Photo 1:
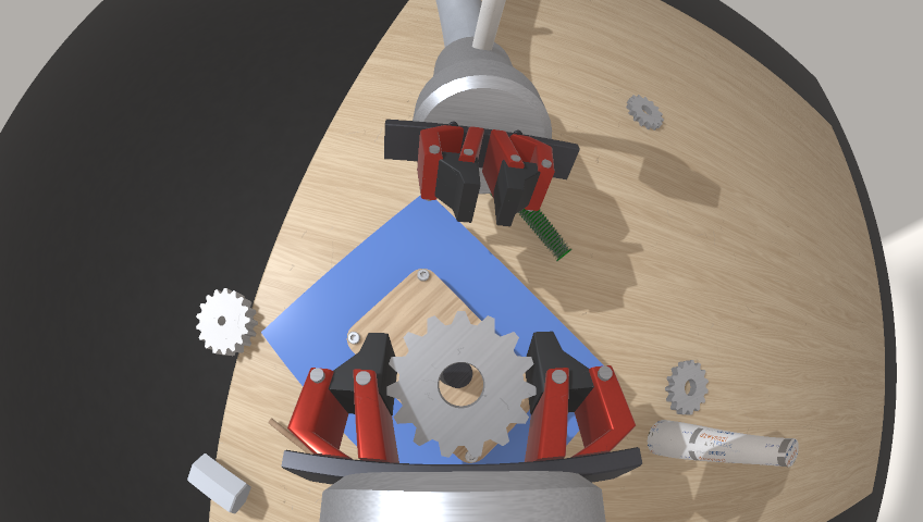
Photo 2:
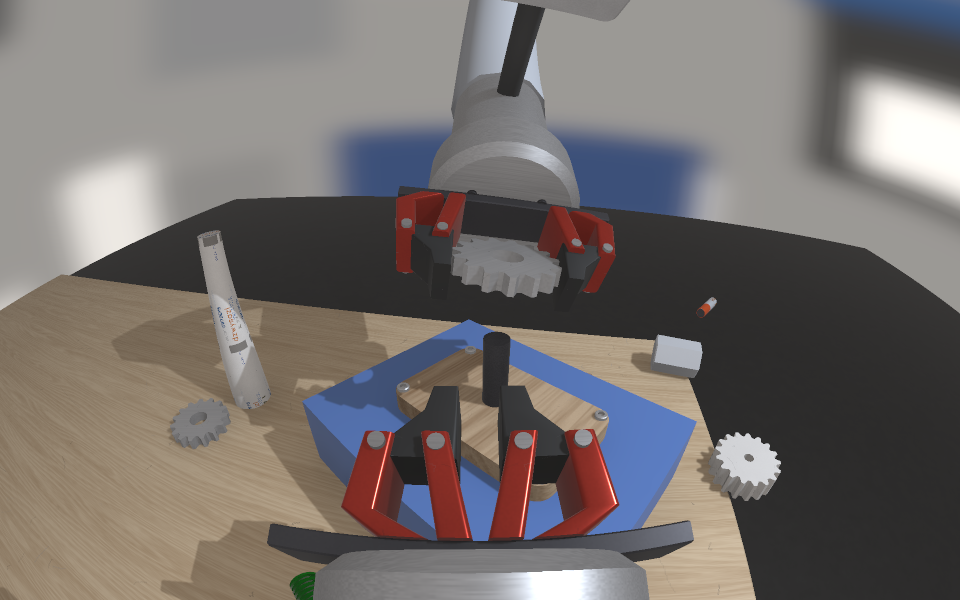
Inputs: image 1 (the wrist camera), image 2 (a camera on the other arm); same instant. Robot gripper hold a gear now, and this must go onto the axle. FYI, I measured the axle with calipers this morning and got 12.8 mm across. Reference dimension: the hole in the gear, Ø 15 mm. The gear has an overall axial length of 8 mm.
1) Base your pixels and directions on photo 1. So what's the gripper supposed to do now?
Tilt the gear's tail end 7 deg to the right, pivoting on its leading end. Shift the gear 2.6 mm to the right and 3.7 mm toward the top of the picture. Then push it straight on.
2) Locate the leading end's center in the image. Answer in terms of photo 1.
(461, 384)
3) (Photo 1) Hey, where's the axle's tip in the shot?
(458, 373)
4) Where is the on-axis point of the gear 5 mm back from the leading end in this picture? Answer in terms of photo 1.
(461, 384)
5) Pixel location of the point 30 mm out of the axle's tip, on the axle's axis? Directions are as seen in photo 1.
(468, 373)
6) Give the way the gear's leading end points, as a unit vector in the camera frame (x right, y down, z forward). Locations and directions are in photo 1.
[0.00, 0.32, 0.95]
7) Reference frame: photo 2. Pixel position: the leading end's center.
(504, 273)
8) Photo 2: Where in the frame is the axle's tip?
(496, 338)
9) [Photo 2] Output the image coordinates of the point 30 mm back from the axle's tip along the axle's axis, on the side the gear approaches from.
(498, 278)
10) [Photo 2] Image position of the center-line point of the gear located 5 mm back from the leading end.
(505, 262)
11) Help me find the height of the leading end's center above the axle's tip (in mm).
31.2 mm
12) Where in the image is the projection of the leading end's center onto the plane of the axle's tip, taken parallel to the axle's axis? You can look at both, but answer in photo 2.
(501, 334)
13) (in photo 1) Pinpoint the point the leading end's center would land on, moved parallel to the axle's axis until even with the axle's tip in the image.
(452, 382)
